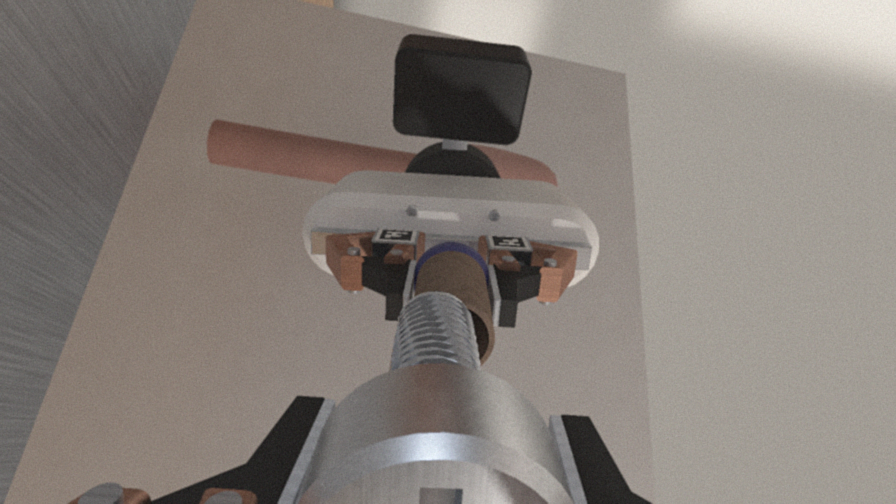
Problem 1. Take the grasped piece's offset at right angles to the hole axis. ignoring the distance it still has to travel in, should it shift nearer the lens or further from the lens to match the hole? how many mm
further from the lens, 5.4 mm
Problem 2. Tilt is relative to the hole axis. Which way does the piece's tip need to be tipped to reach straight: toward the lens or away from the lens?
Toward the lens, by 3°.
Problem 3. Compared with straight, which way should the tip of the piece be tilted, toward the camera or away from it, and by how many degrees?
Toward the camera, 3°
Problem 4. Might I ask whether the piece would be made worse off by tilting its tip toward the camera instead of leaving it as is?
No
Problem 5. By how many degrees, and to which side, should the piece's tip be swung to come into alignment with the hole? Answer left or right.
2 degrees, right
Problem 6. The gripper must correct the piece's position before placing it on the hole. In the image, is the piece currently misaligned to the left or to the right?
To the left
